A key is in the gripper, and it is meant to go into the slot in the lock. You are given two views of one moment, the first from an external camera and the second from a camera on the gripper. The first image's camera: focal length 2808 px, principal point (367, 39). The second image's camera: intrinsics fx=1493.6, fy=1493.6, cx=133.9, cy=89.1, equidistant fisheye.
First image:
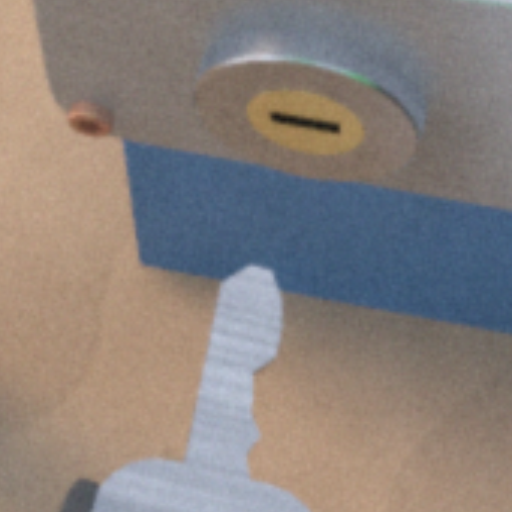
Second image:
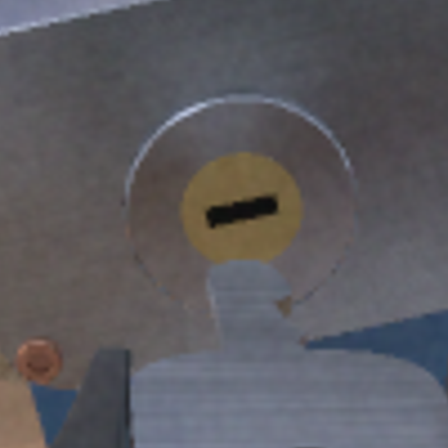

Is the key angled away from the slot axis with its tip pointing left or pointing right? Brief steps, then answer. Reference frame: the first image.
Tip at (259, 271)
20 mm back along its center line: (227, 433)
If it were straight, that would be at (219, 431)
The difference has a component of 8.1 px right
At about 9.12 px/mm, that's 8.1 / 9.12 = 0.9 mm
Its back end leans asin(0.9 / 20) = 3° that way, so its tip points left
So: left
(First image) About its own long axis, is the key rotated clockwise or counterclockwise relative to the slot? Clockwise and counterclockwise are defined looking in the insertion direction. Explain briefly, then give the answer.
Across its tip, its midline runs from (248, 268) to (269, 274)
Matched to the slot, that would run from (248, 270) to (269, 273)
So it's rolled about 14° clockwise
So: clockwise
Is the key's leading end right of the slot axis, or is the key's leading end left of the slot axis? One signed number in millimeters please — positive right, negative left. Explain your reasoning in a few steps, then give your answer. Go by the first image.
Tip at (259, 271), slot at (305, 122)
Gap along the axis ≈ 20.5 mm
Pushed straight in, it lands at (297, 117)
Its miss has a component of 8.7 px left
Scale that way ≈ 8.53 px/mm
Offset = 8.7 / 8.53 = 1.0 mm
So: -1.0
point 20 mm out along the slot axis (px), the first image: (268, 272)
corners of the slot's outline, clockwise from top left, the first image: (270, 110), (340, 123), (340, 134), (270, 121)
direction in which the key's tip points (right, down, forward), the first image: [0.16, -0.84, 0.52]
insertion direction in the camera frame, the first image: [0.20, -0.83, 0.52]
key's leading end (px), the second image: (243, 268)
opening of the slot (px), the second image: (241, 210)
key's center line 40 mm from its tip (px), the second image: (297, 443)
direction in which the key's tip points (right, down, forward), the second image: [-0.04, -0.23, 0.97]
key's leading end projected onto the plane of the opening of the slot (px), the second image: (232, 206)
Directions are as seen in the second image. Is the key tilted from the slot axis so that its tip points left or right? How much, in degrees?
left, 3°
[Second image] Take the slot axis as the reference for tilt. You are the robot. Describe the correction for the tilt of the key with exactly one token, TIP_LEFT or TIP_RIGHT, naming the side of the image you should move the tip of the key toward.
TIP_RIGHT
